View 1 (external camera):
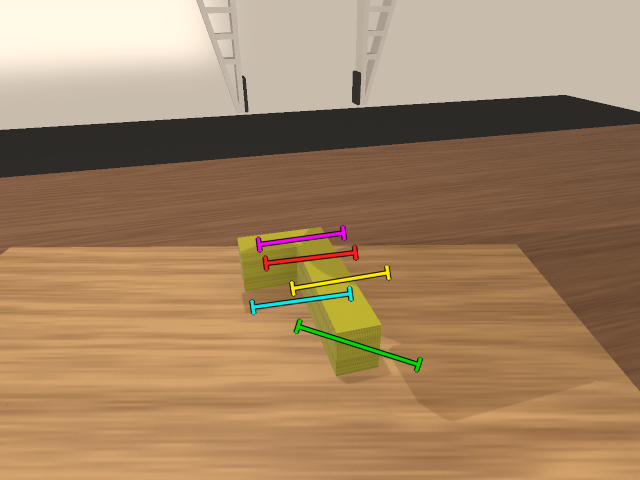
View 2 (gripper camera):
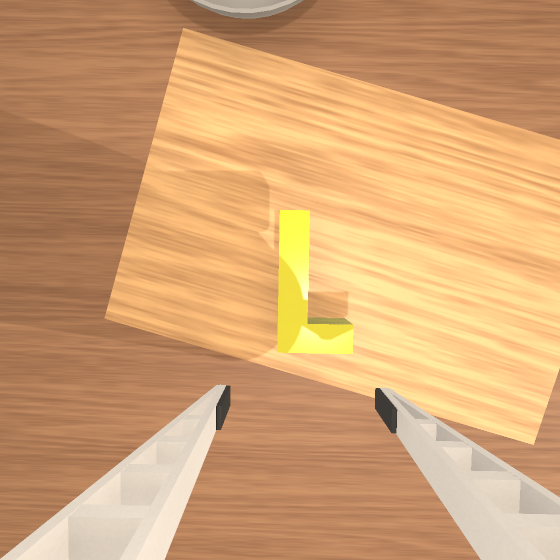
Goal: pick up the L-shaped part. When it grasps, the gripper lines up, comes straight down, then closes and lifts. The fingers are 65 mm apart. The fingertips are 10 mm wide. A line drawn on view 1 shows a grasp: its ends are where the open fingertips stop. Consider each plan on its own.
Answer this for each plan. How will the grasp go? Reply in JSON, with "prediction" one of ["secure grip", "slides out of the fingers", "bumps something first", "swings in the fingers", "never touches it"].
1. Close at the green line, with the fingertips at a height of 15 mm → {"prediction": "slides out of the fingers"}
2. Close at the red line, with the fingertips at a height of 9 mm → {"prediction": "bumps something first"}
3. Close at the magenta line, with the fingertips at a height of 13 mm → {"prediction": "never touches it"}
